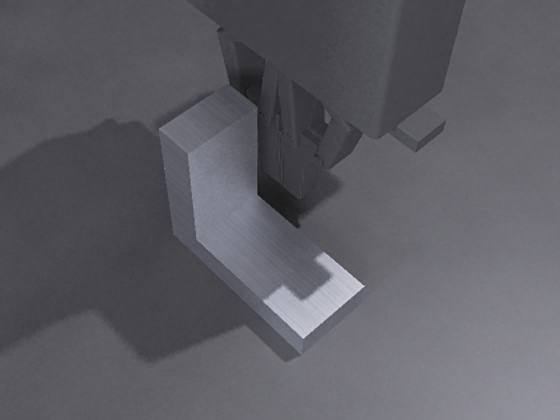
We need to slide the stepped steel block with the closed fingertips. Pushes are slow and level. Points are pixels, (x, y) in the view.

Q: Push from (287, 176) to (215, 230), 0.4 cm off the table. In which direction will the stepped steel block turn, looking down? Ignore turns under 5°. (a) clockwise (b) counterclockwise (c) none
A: b
